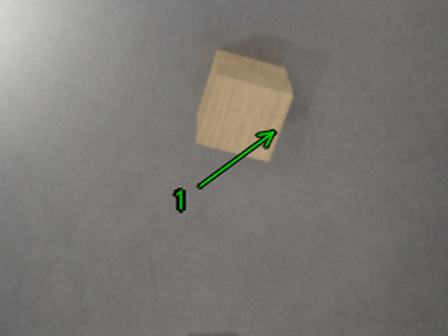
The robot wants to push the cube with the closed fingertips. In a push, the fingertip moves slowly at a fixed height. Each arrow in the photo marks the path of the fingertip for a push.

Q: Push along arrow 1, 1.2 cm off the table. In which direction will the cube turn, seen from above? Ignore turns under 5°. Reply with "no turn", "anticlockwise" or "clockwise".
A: anticlockwise
